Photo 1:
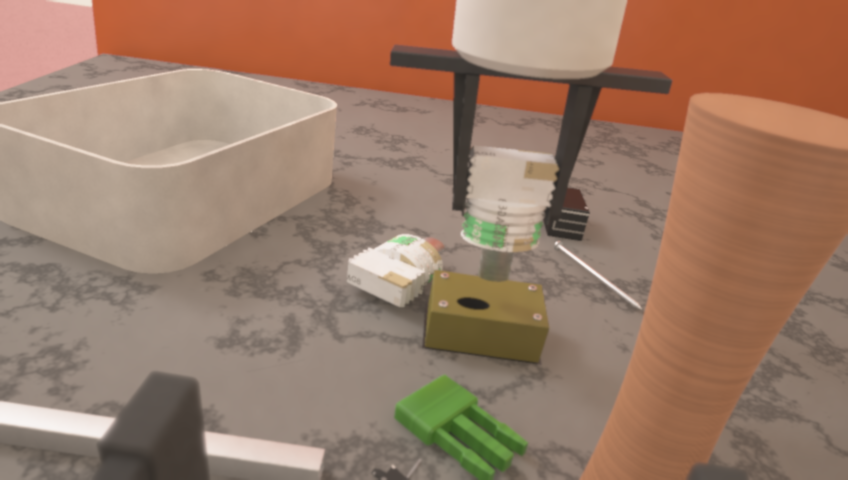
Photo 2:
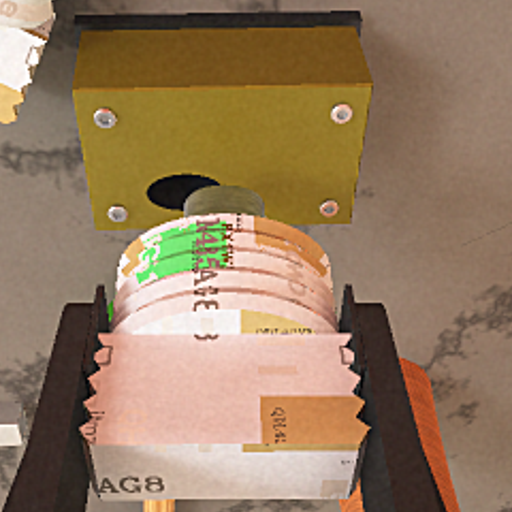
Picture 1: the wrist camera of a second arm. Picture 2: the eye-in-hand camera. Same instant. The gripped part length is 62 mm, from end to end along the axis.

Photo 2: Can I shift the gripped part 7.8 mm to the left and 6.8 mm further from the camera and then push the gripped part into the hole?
Not yet. Tilt the gripped part's back end 3° to the right and 4° further from the camera, pivoting on its tip. Then make that move, and slide it straight in.
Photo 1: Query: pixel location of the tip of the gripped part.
(493, 277)
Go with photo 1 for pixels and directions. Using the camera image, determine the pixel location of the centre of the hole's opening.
(473, 303)
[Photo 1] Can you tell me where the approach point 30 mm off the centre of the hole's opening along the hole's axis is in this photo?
(484, 252)
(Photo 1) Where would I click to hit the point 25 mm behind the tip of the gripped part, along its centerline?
(501, 231)
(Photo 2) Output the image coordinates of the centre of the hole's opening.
(185, 192)
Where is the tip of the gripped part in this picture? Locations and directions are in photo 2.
(224, 202)
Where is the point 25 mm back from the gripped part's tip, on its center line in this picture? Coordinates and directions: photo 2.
(224, 288)
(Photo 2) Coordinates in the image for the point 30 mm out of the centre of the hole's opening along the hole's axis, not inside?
(187, 295)
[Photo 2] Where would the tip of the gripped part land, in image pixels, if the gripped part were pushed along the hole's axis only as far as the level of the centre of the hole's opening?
(221, 164)
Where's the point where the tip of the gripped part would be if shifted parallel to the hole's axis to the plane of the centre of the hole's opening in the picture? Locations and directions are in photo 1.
(488, 297)
